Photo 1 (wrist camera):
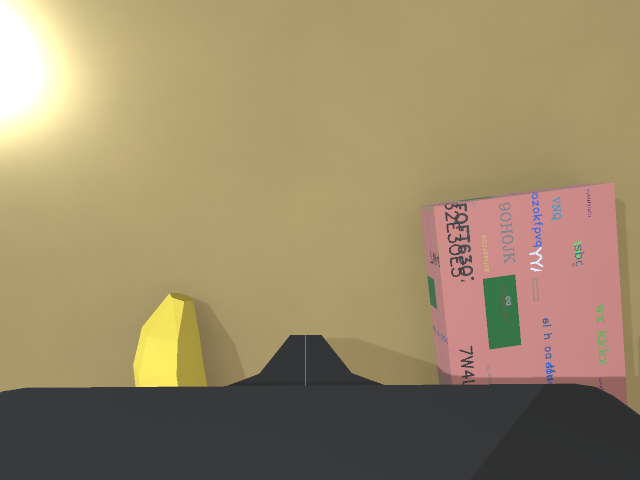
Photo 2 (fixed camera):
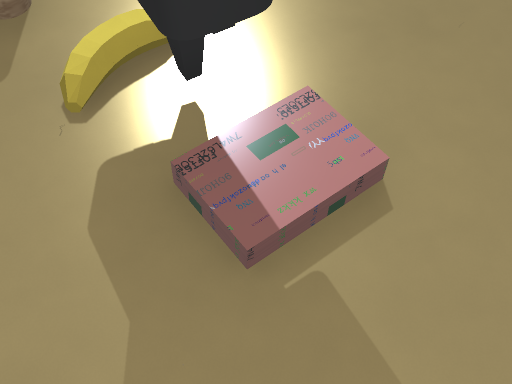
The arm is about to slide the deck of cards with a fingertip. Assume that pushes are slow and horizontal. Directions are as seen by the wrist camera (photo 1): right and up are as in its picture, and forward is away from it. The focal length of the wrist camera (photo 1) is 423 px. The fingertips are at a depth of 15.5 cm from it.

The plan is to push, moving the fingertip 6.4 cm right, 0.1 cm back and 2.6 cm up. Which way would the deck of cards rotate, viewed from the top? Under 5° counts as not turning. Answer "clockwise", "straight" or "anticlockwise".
clockwise

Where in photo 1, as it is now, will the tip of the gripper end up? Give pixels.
(479, 274)

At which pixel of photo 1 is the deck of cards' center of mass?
(521, 312)

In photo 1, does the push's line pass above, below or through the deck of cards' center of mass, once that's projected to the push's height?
Above it

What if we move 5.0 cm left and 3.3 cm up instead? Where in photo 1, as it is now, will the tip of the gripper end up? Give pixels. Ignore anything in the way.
(170, 256)

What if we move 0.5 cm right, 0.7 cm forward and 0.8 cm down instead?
(320, 362)

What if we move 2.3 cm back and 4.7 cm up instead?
(303, 216)

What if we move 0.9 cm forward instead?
(306, 340)
